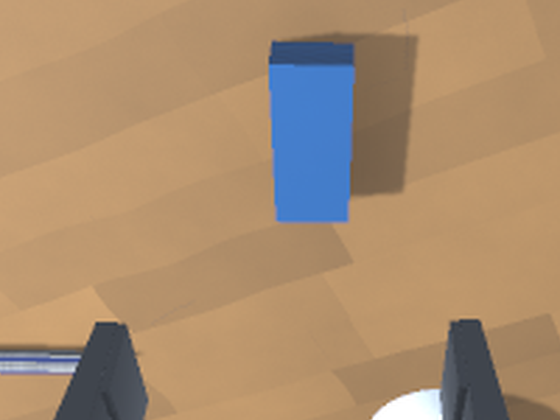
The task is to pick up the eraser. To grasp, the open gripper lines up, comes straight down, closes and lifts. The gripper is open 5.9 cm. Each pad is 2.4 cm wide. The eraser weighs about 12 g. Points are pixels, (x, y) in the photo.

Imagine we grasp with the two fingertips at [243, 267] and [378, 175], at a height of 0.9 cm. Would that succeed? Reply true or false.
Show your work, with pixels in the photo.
Way in: clear.
The fingers overlap it by 0.3 cm from their tips.
They meet a corner or a slope.
That's too steep for friction to hold.
Answer: false
